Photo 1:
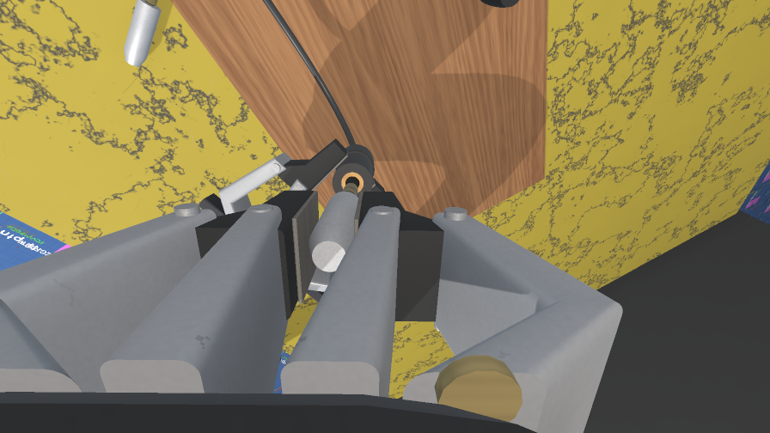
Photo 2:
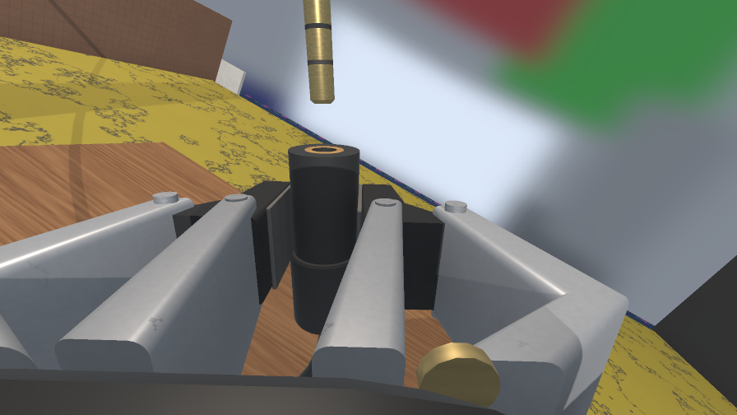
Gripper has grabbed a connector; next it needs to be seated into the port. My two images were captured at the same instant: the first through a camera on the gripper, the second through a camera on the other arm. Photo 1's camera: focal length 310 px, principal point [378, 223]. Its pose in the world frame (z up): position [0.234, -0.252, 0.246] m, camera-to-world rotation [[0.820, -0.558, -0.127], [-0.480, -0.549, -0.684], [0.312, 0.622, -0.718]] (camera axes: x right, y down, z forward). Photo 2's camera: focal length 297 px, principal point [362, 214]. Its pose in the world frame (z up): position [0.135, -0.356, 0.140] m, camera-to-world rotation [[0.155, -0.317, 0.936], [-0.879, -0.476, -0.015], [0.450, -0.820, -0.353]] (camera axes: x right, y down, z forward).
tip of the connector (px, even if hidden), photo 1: [351, 189]
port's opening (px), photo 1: [352, 183]
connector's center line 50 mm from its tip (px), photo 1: [338, 227]
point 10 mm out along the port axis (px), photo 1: [351, 188]
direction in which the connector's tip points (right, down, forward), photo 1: [-0.01, -0.33, 0.94]
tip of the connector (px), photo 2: [322, 103]
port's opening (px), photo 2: [324, 149]
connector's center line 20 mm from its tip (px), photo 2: [317, 13]
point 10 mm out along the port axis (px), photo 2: [323, 111]
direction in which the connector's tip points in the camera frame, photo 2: [0.01, 0.93, 0.38]
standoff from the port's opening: 1.20 cm
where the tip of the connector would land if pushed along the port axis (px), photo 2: [323, 149]
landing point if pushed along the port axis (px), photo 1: [352, 182]

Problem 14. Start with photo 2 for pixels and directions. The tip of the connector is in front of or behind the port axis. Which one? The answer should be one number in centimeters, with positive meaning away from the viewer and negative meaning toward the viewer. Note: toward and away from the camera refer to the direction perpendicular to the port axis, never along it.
0.02

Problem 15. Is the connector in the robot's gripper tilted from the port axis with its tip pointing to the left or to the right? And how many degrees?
right, 2.5°

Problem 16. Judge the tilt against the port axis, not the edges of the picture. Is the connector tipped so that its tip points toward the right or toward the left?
Its tip points toward the right.
